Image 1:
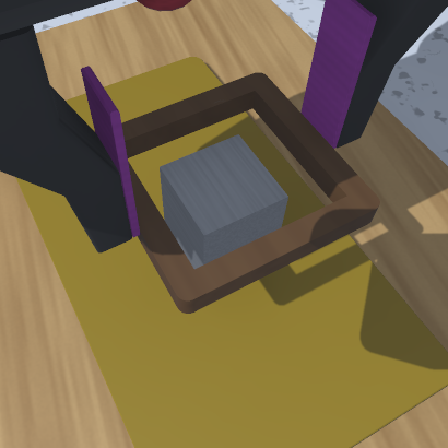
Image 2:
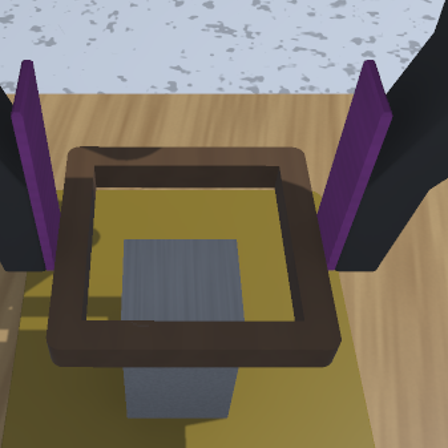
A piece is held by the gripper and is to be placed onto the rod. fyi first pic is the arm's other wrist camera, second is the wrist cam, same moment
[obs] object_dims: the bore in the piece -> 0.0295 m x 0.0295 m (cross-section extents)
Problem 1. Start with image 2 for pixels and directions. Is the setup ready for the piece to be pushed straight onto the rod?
Yes. It's lined up and straight, so slide it straight on.
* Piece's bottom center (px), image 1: [227, 185]
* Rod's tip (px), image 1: [222, 181]
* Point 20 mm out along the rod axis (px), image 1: [227, 104]
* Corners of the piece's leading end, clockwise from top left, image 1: [90, 154], [259, 88], [376, 220], [183, 318]
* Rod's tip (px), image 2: [181, 284]
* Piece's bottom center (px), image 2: [188, 257]
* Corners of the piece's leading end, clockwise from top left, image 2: [71, 168], [297, 169], [335, 368], [49, 368]
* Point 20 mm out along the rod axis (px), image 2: [187, 191]
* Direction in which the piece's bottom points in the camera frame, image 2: [0.00, 0.58, 0.81]
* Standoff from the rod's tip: 3 mm
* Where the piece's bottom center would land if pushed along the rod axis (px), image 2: [187, 268]
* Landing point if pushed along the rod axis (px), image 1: [226, 194]
